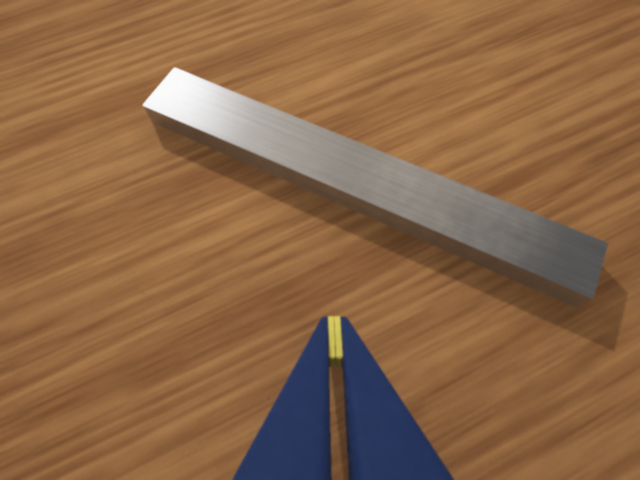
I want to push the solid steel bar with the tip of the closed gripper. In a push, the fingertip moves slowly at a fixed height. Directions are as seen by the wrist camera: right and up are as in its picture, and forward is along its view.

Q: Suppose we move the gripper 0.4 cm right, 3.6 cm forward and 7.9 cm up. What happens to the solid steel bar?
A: It slides, and turns clockwise by about 10° (seen from above).

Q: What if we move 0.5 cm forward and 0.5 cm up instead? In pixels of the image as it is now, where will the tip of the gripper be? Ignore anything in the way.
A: (333, 305)

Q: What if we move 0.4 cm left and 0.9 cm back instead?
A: (324, 323)

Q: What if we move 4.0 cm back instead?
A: (338, 343)
